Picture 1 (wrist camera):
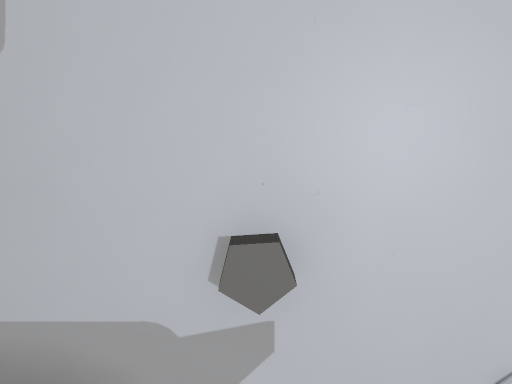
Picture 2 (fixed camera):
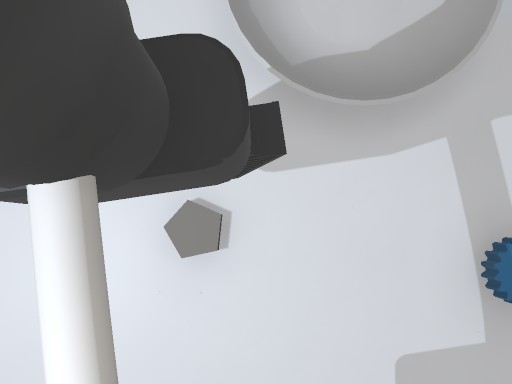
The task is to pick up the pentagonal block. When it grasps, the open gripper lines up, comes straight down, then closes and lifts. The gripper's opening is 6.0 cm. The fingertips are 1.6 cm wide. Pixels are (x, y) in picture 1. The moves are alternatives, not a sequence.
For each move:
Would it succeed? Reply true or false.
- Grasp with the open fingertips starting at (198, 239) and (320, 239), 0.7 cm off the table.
true
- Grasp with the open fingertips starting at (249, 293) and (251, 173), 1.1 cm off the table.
false
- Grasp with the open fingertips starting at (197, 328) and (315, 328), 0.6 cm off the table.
false
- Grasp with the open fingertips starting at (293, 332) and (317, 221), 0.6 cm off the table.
false
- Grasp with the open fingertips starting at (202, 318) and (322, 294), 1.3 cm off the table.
false
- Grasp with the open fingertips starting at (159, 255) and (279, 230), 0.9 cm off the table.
false
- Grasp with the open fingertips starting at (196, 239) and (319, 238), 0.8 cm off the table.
true
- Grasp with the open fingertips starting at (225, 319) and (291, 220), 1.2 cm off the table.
true
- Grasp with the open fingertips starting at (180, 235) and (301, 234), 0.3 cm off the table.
true
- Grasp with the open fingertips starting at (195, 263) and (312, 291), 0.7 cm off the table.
true
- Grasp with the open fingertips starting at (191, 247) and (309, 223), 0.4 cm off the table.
true
